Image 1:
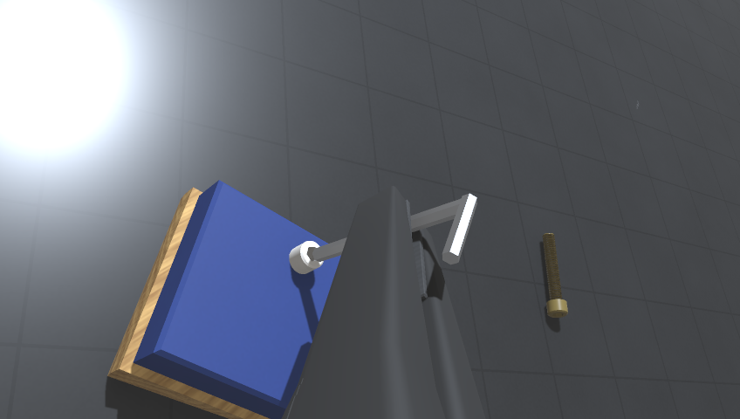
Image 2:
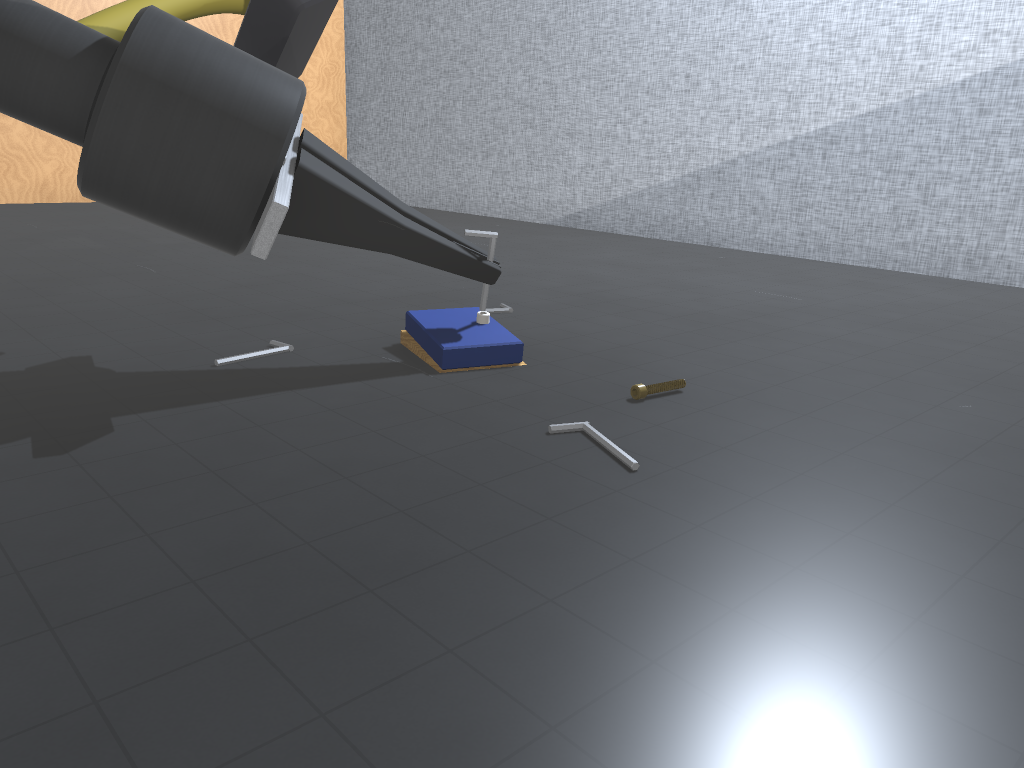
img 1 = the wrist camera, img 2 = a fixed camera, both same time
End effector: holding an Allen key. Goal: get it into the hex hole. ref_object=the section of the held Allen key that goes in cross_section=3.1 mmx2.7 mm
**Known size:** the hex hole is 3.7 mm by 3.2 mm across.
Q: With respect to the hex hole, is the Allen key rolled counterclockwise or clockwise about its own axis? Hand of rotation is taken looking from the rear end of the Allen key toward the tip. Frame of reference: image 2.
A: Clockwise

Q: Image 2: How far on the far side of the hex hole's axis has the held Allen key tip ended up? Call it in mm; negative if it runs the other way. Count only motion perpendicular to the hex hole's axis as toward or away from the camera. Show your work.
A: Image 2: tip at (482, 310), hex hole at (483, 312)
Image 1: tip at (316, 255), hex hole at (313, 254)
Let g be the gap along the axis, d the offset away from image 2's camera, and s the offset to the right in image 2
s ≈ -0.6 mm
In image 2 it looks 1.1 mm out along the axis: 0.95 g + 0.31 d = 1.1
In image 1 it looks 0.6 mm across the axis (down is positive): -0.96 d - 0.28 s = 0.6
Solving: g = 1.3 mm, d = -0.4 mm
So: -0.4

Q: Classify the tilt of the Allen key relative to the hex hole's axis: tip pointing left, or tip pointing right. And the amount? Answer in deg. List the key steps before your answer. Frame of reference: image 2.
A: Tip at (482, 310)
30 mm back along its center line: (491, 253)
If it were straight, that would be at (487, 249)
The difference has a component of 4.4 px right
At about 2.13 px/mm, that's 4.4 / 2.13 = 2.1 mm
Its rear end leans asin(2.1 / 30) = 4° that way, so its tip points left
So: Left, 4°

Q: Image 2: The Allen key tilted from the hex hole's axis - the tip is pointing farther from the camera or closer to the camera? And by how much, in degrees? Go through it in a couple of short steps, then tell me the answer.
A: If it were straight, the Allen key would be seen about 72° from end-on
It's seen about 64° from end-on
Its rear end leans 72 - 64 = 8° closer to the camera, so its tip points farther from the camera
So: Farther, 8°
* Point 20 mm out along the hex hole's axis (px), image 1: (372, 223)
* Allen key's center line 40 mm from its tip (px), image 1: (473, 203)
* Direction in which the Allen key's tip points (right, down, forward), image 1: [-0.75, 0.28, 0.60]
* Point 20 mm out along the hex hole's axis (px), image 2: (486, 273)
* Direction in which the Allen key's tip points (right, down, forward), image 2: [-0.16, 0.84, 0.51]
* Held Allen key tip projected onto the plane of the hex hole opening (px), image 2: (482, 313)
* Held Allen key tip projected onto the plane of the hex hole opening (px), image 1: (313, 257)
